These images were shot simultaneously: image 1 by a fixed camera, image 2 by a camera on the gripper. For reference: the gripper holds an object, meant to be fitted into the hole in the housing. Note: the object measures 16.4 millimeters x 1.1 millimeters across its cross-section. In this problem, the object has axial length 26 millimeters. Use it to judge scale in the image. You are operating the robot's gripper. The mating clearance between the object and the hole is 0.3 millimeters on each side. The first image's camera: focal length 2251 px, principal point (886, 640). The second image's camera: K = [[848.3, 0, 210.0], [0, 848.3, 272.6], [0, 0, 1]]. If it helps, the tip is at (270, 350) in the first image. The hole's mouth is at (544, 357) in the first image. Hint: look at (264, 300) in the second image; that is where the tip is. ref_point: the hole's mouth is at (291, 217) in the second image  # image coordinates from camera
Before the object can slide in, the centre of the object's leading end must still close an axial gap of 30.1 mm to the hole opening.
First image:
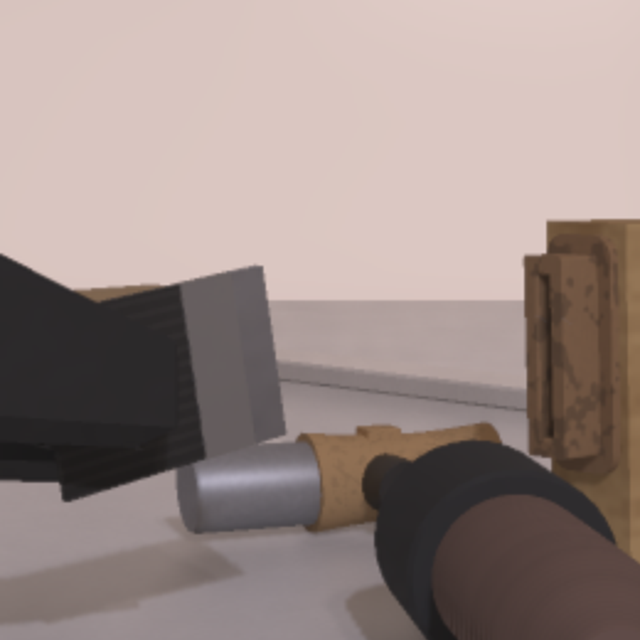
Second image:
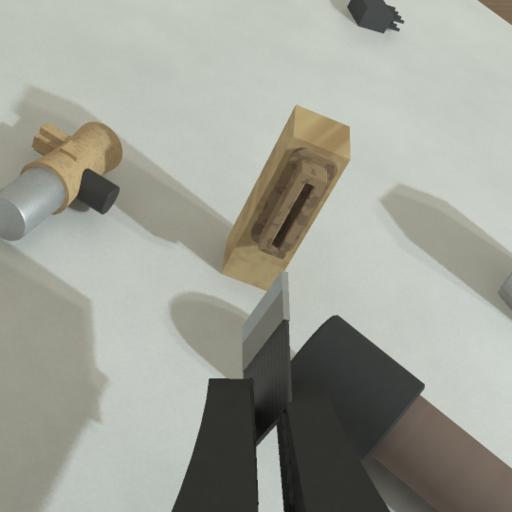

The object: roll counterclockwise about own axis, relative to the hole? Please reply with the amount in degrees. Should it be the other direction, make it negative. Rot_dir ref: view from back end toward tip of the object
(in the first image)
-1.2
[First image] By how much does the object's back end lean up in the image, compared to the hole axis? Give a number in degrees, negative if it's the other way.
-8.5
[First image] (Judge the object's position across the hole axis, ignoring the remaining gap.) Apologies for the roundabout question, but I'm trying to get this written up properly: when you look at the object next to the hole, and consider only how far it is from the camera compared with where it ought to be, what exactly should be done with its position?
Move it closer to the camera
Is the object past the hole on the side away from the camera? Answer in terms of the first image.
Yes
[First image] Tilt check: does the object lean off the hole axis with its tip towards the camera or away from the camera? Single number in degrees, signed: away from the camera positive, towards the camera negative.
+7.4
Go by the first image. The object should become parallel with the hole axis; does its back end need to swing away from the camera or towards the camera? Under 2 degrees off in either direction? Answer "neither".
Away
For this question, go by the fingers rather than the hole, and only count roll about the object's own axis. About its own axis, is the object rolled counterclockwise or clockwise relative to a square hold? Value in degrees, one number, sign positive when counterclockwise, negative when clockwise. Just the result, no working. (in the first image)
-21.8
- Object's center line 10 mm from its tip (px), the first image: (190, 372)
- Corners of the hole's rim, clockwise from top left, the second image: (305, 183), (313, 187), (278, 249), (270, 246)
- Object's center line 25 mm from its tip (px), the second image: (266, 428)
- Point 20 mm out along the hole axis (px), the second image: (286, 281)
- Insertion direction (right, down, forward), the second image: [0.11, -0.63, 0.77]
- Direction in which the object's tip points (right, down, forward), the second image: [0.03, -0.76, 0.65]
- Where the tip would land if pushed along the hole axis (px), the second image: (274, 200)
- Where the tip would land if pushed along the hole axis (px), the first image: (513, 333)
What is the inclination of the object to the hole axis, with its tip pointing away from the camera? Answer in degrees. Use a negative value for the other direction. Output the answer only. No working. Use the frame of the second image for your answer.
-10.0
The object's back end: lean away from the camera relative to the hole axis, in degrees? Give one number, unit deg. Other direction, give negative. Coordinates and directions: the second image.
+10.0
